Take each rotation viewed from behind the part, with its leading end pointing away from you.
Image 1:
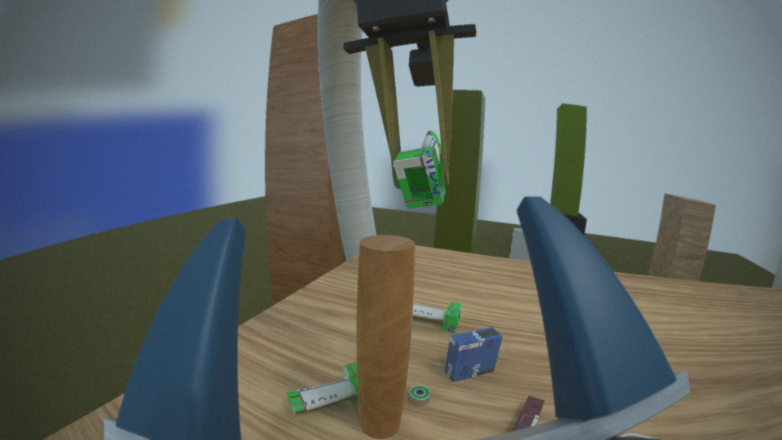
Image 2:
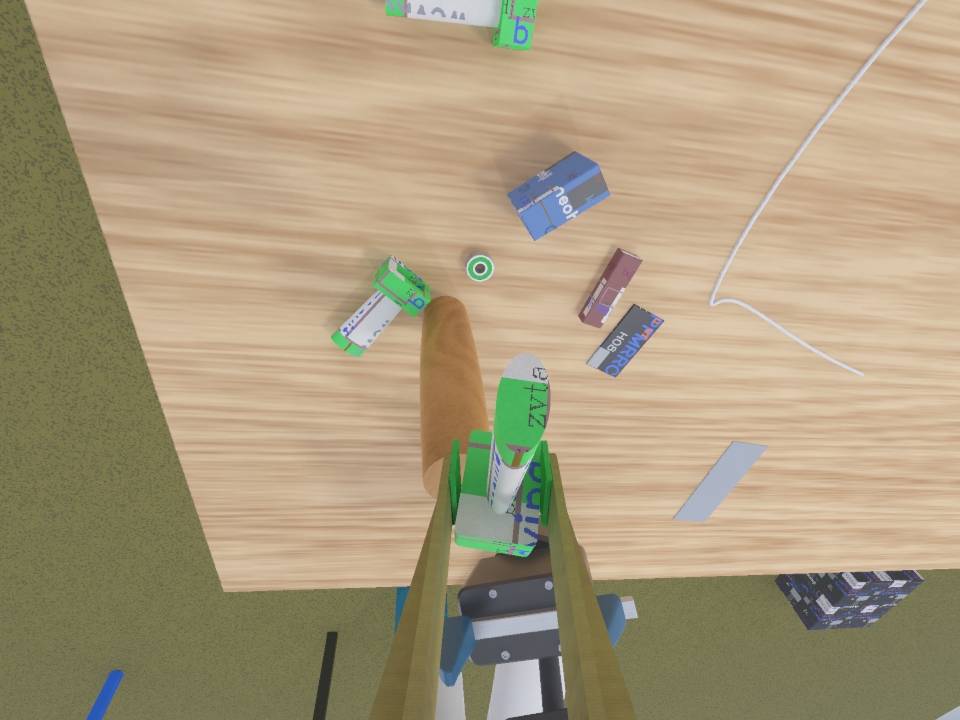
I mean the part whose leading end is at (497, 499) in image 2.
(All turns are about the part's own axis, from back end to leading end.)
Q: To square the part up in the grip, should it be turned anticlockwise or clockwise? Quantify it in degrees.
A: Anticlockwise, 7 deg
